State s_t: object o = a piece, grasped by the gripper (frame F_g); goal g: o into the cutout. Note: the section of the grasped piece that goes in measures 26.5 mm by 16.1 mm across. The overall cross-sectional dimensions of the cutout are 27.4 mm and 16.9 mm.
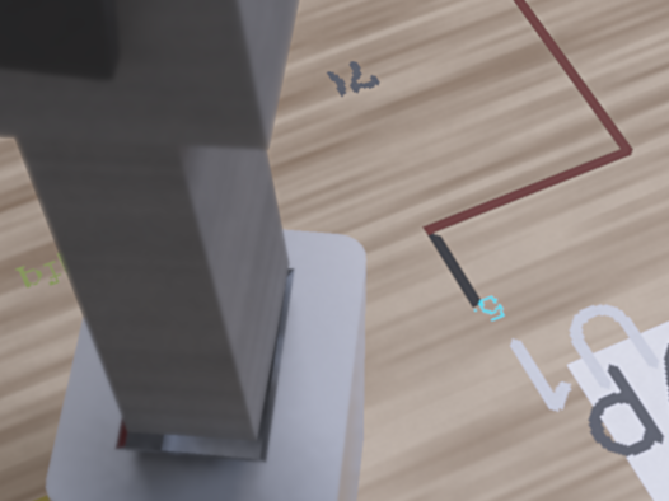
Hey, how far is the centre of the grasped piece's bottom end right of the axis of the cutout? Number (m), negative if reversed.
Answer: 0.001
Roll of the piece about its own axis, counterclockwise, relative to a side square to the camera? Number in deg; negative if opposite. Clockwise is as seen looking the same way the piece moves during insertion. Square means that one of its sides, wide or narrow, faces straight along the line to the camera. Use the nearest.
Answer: -23.4
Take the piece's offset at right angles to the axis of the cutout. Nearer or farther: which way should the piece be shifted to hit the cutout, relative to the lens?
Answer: Farther
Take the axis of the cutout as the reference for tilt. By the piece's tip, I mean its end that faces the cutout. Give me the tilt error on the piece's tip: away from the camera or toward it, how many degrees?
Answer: Toward the camera, 1.9°
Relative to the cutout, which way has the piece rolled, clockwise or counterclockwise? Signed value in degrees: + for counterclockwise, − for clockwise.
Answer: -1.7
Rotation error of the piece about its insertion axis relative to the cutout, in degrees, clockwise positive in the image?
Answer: +1.7
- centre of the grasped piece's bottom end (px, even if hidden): (212, 349)
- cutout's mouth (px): (208, 355)
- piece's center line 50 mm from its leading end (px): (137, 85)
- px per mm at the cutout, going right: 7.9
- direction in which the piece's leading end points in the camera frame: [0.08, 0.58, 0.81]
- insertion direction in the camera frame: [-0.01, 0.56, 0.83]
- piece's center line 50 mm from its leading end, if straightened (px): (180, 92)
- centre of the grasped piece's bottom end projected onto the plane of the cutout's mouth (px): (213, 360)
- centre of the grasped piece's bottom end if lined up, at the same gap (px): (206, 344)
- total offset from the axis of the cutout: 0.001 m
